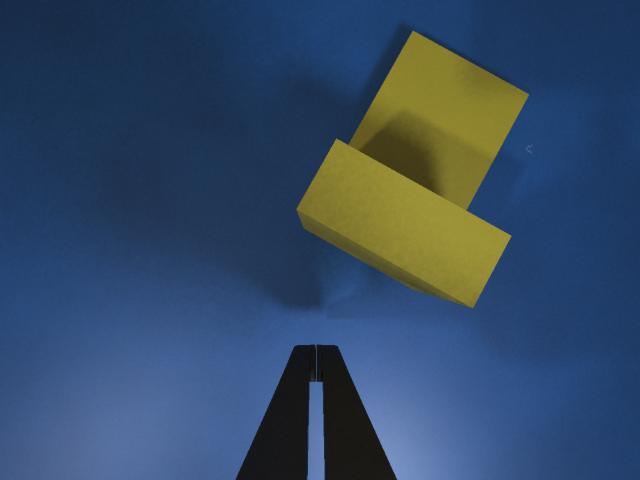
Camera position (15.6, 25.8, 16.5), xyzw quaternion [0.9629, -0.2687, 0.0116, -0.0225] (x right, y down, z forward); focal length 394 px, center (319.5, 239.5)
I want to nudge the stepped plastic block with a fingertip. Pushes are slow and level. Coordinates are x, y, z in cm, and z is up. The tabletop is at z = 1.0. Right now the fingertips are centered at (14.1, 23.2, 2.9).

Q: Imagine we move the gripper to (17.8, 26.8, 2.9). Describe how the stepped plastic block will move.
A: It slides, and turns clockwise by about 10° (seen from above).
